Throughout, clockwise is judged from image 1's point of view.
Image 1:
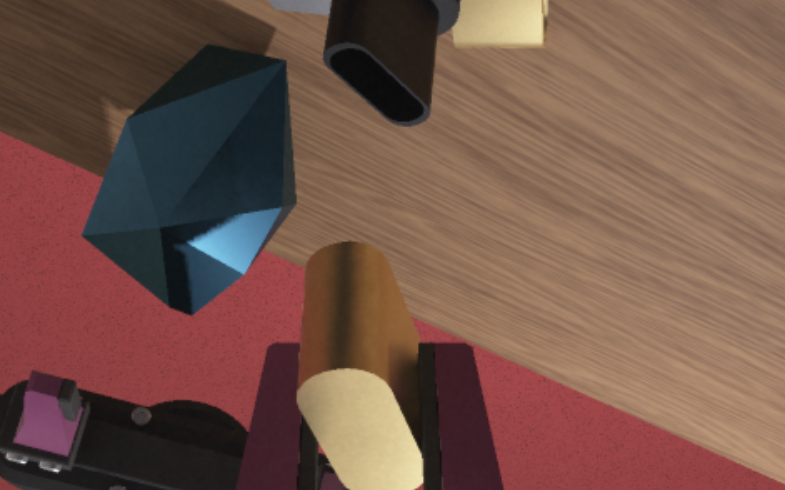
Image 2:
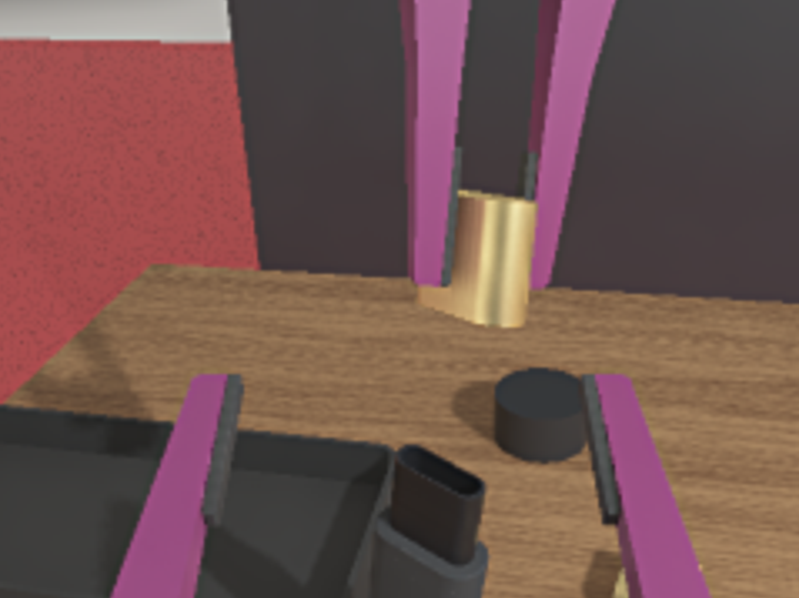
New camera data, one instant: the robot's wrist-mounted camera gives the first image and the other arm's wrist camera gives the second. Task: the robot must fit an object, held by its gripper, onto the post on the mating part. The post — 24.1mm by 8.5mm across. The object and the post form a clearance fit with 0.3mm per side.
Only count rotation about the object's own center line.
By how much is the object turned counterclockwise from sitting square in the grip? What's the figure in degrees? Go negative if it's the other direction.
+18
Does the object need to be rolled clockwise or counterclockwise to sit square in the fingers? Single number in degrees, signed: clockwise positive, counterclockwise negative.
+18
